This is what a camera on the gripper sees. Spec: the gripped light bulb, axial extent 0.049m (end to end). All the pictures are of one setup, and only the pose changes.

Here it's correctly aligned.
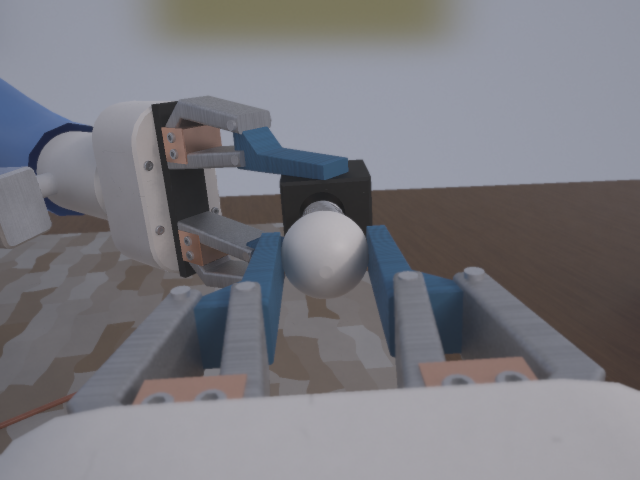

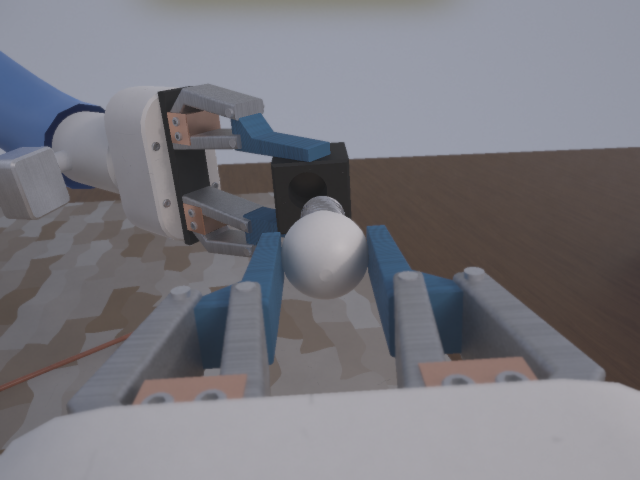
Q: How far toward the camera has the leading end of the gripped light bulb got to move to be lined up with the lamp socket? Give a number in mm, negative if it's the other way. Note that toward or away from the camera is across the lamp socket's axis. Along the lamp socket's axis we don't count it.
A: -5.0
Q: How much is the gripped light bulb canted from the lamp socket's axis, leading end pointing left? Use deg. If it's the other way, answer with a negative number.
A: 0
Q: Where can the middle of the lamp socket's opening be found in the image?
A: (307,191)
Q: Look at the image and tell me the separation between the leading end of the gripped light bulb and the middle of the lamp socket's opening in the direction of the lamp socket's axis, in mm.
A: 45.6 mm

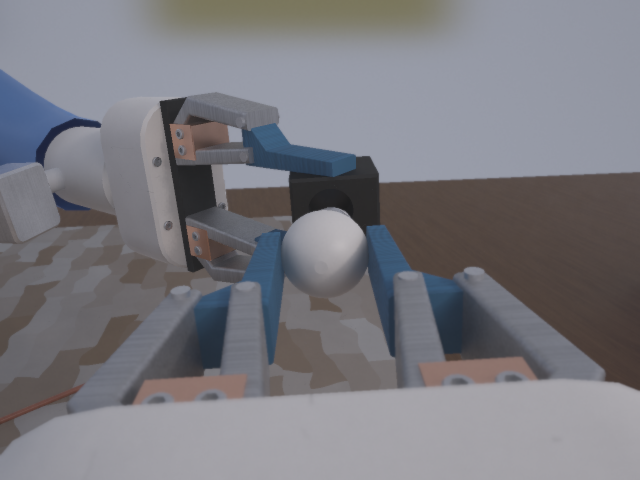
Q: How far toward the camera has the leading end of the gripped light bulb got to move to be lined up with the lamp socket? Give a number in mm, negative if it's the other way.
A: 3.1
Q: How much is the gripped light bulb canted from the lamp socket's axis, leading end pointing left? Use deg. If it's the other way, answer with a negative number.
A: -5
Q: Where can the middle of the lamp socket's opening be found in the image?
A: (330,210)
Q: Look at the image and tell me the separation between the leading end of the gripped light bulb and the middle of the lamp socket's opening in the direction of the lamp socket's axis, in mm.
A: 12.1 mm

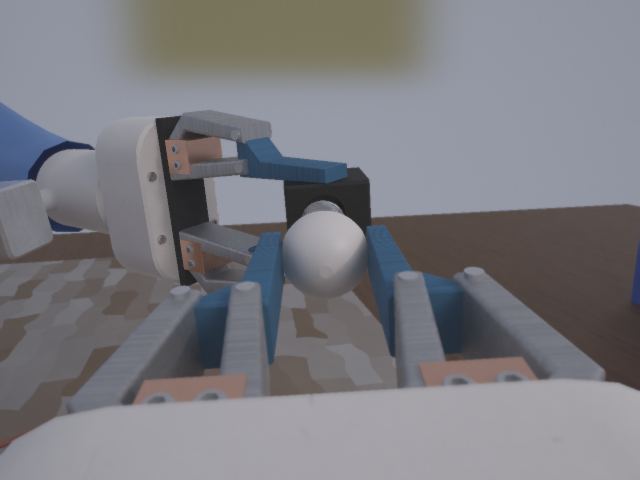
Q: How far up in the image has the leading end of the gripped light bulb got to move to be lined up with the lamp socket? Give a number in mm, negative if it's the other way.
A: -3.0
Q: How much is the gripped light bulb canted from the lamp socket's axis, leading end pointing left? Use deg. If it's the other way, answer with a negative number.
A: -2
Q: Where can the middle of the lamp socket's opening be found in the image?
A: (324,216)
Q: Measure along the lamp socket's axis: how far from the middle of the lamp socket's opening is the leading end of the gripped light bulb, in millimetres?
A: Unclear from nearly end-on: probably 11 to 34 mm. A side view would help.
